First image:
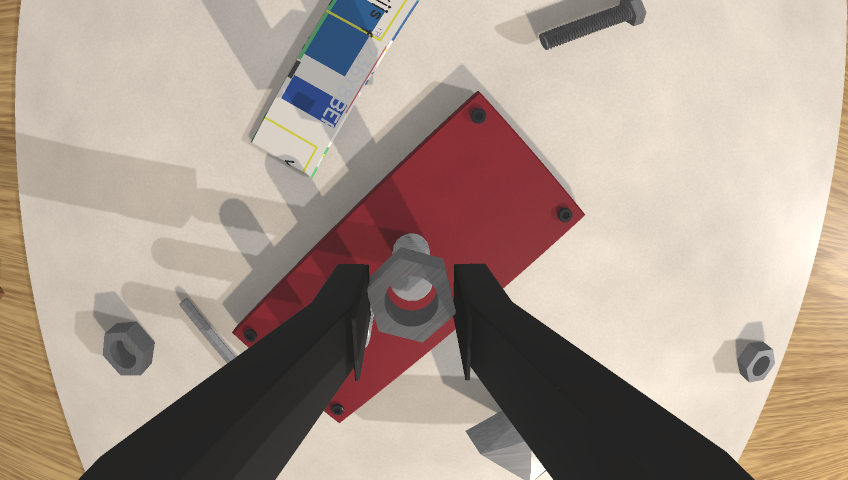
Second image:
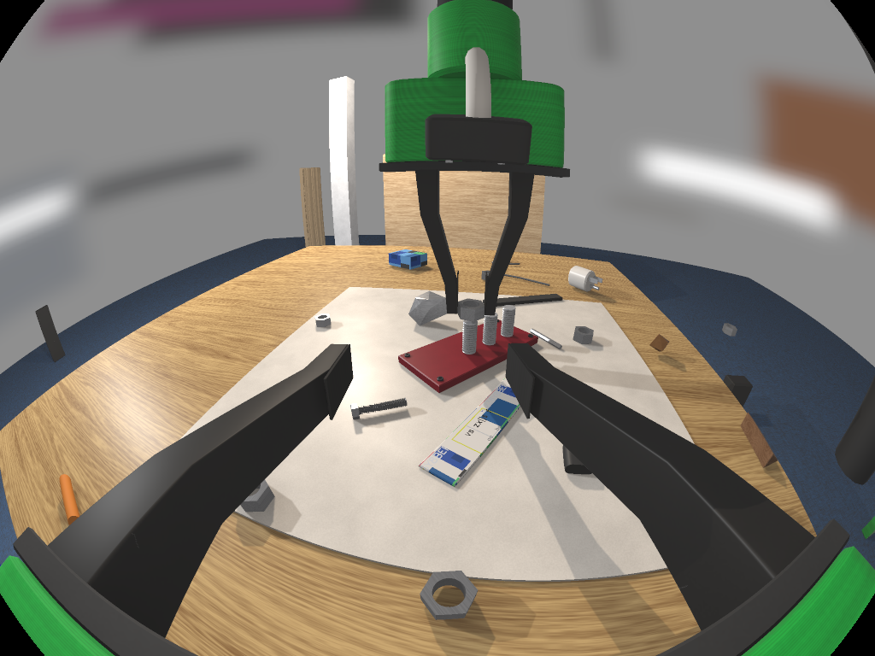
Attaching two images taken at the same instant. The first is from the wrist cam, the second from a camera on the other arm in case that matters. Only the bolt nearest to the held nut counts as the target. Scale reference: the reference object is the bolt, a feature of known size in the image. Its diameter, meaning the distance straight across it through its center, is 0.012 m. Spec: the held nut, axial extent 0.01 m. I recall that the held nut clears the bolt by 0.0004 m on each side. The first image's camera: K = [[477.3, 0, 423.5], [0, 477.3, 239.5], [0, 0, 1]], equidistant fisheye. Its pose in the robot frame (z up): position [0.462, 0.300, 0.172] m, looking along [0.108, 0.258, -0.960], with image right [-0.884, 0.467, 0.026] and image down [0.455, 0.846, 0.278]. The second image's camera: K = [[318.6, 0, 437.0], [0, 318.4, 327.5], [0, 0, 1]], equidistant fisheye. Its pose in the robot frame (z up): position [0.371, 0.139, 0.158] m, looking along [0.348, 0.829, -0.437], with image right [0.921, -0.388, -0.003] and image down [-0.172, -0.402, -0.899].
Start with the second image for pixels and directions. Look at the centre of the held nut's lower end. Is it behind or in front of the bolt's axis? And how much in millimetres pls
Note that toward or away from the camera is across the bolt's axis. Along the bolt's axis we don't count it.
0.3 mm in front
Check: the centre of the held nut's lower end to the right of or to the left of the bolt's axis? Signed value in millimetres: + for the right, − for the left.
-0.1
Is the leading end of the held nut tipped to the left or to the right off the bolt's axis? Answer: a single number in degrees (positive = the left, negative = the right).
1
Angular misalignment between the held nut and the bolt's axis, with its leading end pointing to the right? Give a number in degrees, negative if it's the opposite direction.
-1
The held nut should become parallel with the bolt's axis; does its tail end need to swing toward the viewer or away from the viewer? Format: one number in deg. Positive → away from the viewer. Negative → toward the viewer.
2
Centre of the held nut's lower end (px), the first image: (411, 287)
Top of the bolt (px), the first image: (411, 281)
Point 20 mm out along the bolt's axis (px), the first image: (411, 312)
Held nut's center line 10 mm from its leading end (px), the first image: (411, 301)
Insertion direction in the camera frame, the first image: [-0.03, -0.28, 0.96]
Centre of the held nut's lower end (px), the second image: (470, 315)
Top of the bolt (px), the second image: (470, 321)
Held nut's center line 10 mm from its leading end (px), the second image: (471, 304)
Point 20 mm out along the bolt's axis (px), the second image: (471, 297)
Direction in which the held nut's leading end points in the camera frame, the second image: [-0.01, 0.88, 0.47]
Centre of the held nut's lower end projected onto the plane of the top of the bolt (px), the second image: (470, 321)
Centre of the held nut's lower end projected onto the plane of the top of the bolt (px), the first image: (411, 280)
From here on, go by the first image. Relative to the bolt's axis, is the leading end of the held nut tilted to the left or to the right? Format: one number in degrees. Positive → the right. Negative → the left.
1
